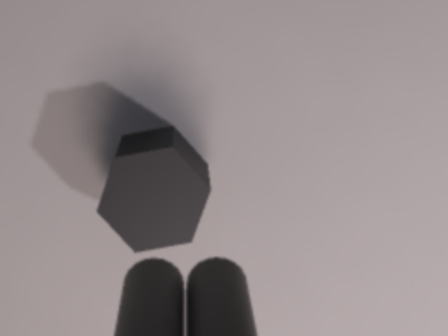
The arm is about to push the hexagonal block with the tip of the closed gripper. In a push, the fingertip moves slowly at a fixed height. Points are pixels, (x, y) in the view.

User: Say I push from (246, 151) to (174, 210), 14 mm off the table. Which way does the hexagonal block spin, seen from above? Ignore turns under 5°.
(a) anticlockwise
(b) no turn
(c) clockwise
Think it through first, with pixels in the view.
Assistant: In the view, it goes mostly left.
The center of mass is at (155, 186).
The push's line passes below the center of mass.
Pushing left, below the center of mass, turns it clockwise.
Answer: c
